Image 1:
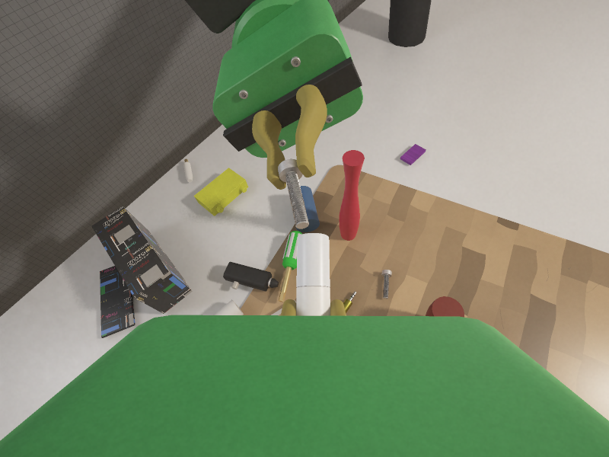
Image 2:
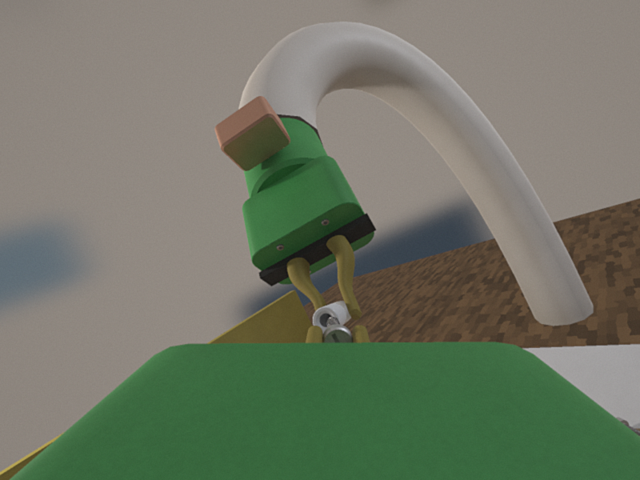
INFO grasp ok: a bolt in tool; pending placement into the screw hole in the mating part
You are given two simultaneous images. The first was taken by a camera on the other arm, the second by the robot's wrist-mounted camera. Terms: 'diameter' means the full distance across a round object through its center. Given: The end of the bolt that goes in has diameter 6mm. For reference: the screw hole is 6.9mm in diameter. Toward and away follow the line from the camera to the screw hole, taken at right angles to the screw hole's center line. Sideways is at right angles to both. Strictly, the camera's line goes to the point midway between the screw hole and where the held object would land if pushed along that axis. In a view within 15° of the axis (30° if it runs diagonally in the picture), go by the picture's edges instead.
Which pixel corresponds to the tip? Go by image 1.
(302, 225)

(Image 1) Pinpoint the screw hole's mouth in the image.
(313, 237)

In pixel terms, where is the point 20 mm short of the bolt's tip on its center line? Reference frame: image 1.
(294, 188)

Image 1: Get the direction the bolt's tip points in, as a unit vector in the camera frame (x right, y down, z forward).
[0.19, 0.86, -0.47]

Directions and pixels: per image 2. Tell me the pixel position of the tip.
(332, 322)

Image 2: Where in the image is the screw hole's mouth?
(325, 320)

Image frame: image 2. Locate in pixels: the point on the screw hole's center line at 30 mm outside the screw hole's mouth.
(307, 330)

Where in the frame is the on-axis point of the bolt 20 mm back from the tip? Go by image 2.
(335, 333)

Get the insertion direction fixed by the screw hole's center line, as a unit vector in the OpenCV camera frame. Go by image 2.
[0.26, 0.12, 0.96]

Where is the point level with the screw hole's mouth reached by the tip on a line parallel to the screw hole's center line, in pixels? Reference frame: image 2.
(335, 321)

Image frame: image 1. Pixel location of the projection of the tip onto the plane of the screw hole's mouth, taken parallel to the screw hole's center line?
(302, 238)

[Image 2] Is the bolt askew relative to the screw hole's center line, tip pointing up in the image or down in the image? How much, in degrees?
12° up

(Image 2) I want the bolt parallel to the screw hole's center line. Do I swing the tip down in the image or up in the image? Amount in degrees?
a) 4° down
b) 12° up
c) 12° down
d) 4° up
c

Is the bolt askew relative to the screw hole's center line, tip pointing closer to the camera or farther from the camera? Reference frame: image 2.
farther

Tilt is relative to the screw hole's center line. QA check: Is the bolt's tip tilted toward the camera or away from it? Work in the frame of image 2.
The tip is tilted 11° away from the camera.

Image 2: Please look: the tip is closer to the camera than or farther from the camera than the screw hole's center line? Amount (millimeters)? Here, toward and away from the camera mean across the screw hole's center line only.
4.4 mm closer

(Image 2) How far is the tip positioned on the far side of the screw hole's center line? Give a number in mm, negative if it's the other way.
-4.4

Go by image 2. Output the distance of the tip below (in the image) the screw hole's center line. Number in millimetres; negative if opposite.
2.6
